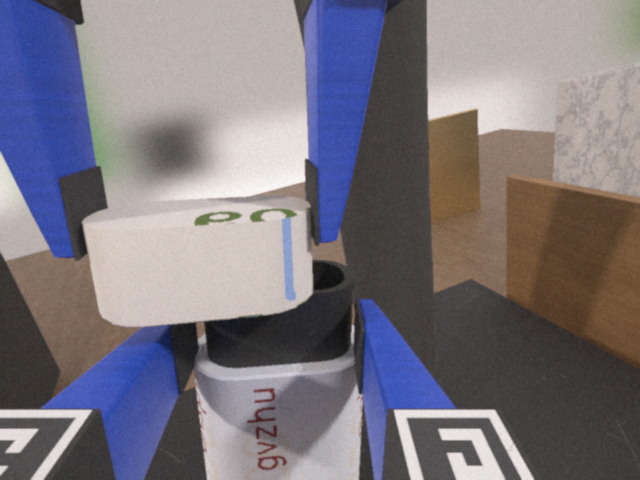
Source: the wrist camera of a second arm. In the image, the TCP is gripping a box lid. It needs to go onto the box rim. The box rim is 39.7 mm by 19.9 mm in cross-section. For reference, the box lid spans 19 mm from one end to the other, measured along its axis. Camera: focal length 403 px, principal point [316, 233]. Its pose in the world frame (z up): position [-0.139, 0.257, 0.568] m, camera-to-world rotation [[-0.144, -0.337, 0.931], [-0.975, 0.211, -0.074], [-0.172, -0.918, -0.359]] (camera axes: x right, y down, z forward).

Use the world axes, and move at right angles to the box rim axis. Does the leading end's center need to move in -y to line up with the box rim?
Yes
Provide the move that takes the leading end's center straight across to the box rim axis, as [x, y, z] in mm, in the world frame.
[14.1, -15.1, -2.7]
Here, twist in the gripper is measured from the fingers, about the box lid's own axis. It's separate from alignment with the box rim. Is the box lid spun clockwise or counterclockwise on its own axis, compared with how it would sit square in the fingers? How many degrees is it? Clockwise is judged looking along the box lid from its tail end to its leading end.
1.8° counterclockwise
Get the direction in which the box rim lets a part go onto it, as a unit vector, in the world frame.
[0.00, 0.17, -0.98]
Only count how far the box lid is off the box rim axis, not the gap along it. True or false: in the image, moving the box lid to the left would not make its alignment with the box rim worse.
False
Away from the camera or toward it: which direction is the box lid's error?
Toward the camera.
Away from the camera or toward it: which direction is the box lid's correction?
Away from the camera.
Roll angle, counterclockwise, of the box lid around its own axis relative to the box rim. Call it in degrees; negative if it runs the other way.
1.8
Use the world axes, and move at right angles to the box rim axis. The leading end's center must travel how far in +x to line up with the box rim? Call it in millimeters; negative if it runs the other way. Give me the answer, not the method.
14.1
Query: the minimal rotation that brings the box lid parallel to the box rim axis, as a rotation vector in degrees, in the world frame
[1, -3, -1]
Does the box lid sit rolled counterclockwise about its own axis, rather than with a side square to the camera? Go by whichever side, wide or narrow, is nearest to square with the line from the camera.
No
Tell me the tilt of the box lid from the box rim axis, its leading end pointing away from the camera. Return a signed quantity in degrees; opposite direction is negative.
-3.4
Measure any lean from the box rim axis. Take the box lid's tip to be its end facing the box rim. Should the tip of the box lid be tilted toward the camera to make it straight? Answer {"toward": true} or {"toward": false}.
{"toward": false}
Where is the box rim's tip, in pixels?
[278, 276]
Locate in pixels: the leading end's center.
[211, 294]
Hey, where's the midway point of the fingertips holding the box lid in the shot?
[207, 239]
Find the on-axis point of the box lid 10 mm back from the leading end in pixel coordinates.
[207, 251]
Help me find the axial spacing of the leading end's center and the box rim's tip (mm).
3.6
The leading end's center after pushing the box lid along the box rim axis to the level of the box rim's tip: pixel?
[213, 308]
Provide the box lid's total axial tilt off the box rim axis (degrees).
3.4
